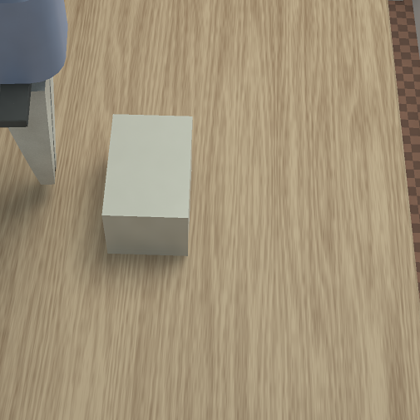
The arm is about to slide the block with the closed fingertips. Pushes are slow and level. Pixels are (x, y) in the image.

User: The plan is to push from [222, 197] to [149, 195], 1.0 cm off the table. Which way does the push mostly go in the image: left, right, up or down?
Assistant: left

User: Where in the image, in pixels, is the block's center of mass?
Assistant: [150, 184]

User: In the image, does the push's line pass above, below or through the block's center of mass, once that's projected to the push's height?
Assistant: Through it

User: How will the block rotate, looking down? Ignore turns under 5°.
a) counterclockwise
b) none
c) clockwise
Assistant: b
